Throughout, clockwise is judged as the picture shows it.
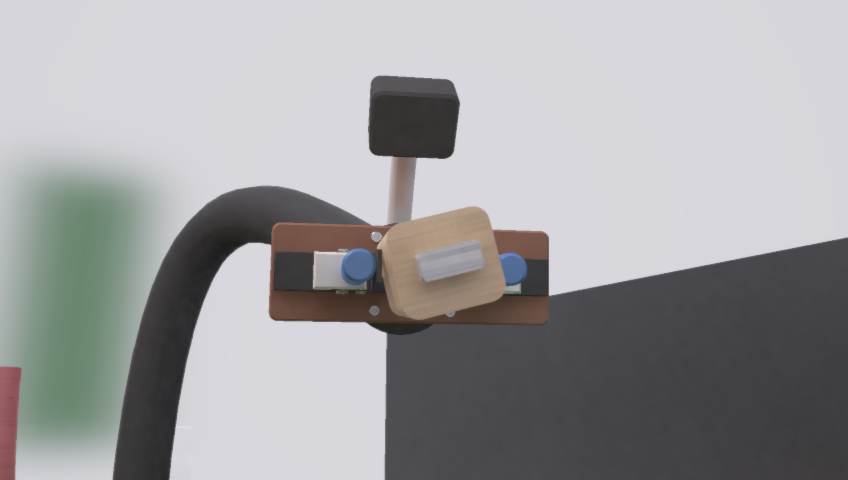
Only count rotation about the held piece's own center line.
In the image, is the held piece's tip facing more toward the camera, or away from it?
Toward
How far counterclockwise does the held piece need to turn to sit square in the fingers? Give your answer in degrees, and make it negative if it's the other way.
-15
